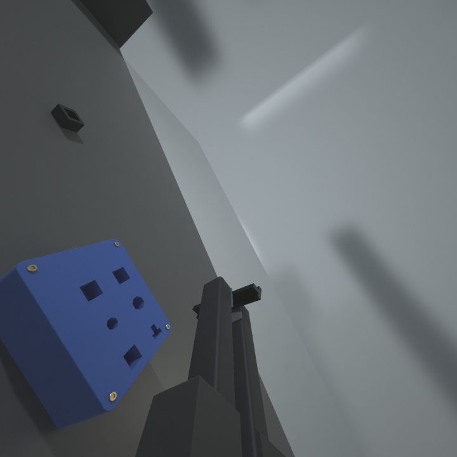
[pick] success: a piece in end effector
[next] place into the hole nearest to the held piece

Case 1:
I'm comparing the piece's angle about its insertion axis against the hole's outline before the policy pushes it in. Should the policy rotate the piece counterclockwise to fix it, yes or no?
No.
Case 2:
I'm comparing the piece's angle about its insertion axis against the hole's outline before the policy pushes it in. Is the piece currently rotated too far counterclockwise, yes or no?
Yes.
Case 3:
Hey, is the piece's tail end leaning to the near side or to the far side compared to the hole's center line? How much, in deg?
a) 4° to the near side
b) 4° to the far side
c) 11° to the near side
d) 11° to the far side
c
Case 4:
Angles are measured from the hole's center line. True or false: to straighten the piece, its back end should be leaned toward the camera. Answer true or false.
false
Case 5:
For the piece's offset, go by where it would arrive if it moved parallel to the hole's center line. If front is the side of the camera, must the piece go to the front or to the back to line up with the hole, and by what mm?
To the back, 1.6 mm.
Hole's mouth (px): [155, 330]
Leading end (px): [196, 311]
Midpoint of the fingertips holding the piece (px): [227, 298]
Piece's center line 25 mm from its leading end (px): [222, 302]
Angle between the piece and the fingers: 74°
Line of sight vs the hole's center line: 45°
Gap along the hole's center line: 43.0 mm
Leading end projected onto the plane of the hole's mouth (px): [154, 331]
